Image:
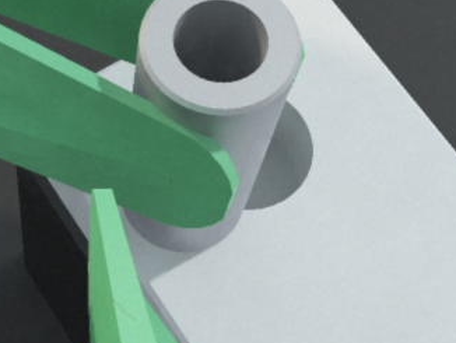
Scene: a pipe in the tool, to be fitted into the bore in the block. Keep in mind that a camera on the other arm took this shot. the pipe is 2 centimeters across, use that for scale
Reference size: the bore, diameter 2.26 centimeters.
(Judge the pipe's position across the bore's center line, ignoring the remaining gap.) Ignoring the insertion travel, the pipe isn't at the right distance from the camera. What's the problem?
It's too close to the camera.

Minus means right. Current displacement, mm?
7 mm

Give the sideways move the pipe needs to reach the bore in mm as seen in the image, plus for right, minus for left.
+7 mm
